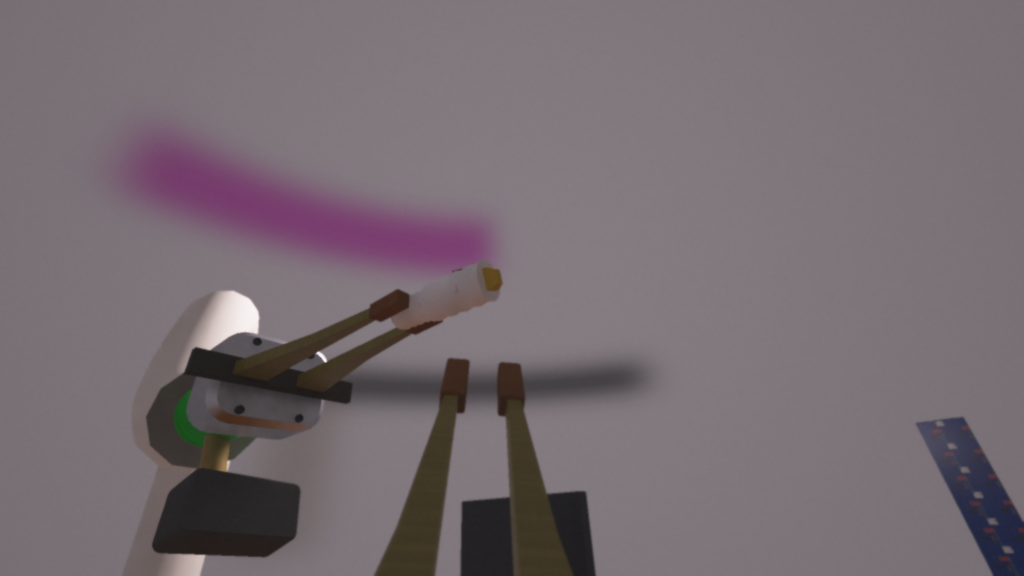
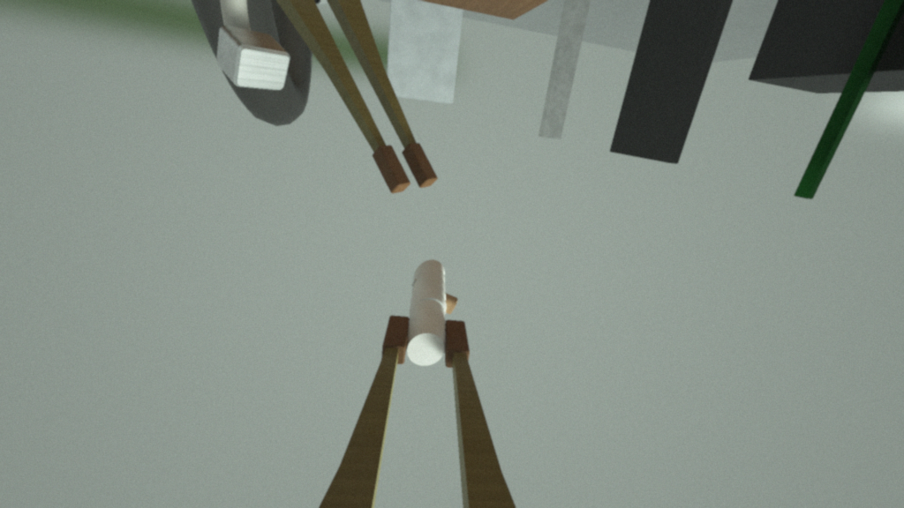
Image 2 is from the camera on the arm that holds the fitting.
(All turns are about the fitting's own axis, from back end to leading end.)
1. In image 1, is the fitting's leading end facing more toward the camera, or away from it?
toward
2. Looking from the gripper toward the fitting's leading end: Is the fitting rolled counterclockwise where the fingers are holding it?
no
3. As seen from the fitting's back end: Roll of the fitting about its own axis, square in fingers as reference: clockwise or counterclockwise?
clockwise
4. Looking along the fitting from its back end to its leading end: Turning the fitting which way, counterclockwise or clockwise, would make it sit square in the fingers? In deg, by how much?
counterclockwise, 20 degrees
